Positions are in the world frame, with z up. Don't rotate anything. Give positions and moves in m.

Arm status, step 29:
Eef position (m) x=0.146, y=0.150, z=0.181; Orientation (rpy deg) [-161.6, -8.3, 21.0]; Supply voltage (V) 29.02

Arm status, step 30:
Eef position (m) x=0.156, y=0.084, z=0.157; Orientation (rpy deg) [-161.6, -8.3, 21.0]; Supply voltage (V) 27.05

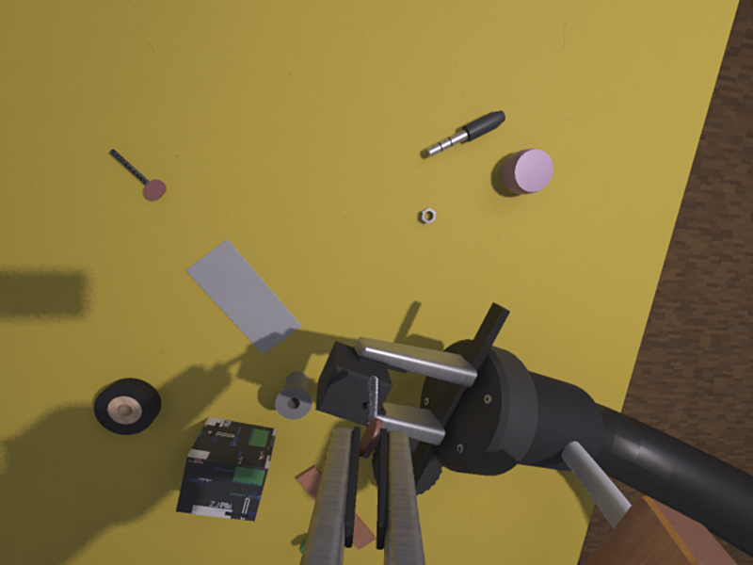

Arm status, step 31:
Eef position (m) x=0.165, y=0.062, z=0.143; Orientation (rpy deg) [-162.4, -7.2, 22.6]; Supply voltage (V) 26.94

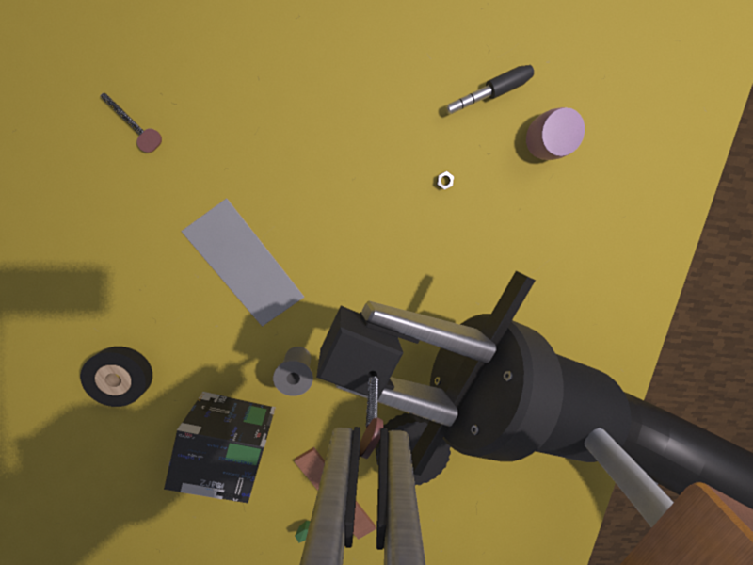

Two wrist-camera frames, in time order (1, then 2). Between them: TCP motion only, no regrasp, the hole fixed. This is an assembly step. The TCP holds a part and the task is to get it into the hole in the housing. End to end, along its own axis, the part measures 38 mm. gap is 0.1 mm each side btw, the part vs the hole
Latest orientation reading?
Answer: [-162.4, -7.2, 22.6]
